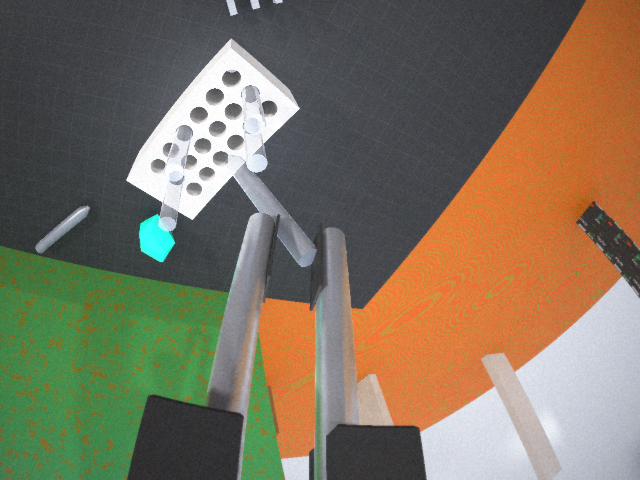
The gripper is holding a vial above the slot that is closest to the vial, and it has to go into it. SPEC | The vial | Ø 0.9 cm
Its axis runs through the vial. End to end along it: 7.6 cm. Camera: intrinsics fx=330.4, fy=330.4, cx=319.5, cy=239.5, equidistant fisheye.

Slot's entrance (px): [235, 142]
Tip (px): [230, 156]
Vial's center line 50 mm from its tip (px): [275, 214]
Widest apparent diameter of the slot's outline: 18 px
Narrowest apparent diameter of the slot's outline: 16 px
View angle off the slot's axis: 25°
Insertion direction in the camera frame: [-0.23, -0.67, 0.71]
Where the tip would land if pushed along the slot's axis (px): [229, 144]
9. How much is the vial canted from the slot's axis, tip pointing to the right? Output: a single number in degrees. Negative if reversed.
-21
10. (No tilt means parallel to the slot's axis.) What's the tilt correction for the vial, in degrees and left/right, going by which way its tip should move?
21° right
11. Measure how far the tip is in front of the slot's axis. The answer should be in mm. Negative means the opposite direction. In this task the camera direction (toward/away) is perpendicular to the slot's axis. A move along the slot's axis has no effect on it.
-0.9
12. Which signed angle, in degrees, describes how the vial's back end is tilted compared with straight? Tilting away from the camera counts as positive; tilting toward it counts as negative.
+4°
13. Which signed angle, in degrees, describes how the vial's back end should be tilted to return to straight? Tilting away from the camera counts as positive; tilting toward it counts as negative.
-4°
